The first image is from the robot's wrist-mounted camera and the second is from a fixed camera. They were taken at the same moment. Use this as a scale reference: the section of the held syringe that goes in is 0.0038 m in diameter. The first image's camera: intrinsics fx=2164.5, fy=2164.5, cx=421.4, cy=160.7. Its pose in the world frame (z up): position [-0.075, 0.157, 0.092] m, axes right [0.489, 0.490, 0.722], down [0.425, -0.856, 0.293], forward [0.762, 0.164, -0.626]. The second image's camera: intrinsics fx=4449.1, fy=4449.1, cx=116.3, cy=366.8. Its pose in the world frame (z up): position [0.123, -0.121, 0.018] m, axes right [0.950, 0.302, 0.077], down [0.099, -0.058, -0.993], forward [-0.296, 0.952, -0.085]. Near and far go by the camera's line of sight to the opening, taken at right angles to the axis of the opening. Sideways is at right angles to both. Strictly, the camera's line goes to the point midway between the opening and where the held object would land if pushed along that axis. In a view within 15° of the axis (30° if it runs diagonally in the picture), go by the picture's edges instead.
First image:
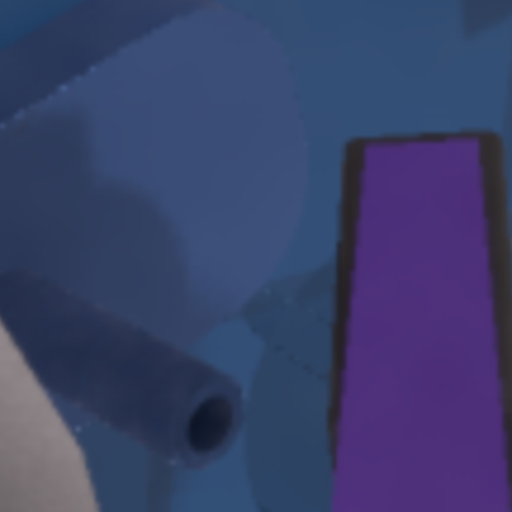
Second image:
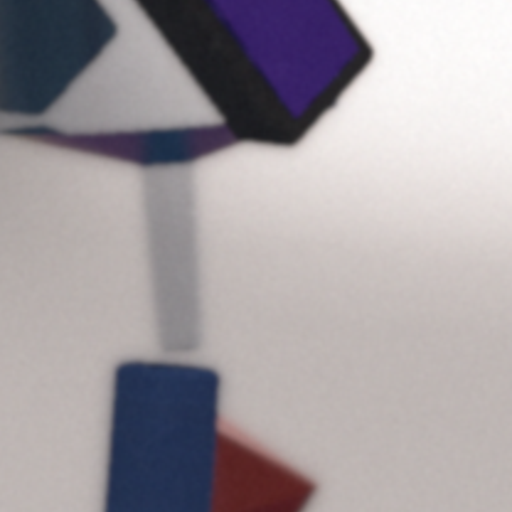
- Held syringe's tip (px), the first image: (261, 310)
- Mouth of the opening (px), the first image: (210, 424)
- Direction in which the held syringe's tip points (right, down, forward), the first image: [-0.62, -0.28, 0.74]
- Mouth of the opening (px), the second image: (168, 365)
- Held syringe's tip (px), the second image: (180, 350)
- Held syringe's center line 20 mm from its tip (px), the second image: (158, 55)
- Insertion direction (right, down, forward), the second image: [-0.08, 0.99, 0.08]
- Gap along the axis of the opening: 0.4 mm
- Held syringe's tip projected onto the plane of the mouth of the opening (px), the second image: (180, 355)
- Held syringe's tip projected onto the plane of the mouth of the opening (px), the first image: (258, 309)
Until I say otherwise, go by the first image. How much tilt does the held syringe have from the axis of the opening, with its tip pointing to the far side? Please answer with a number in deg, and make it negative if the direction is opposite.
+8
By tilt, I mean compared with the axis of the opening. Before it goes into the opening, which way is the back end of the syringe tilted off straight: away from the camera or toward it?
The back end is tilted 8° toward the camera.
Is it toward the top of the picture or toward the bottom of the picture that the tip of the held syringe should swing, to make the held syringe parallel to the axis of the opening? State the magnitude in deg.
Down, 3°
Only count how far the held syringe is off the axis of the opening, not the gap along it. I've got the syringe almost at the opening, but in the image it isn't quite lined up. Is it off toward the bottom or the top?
top
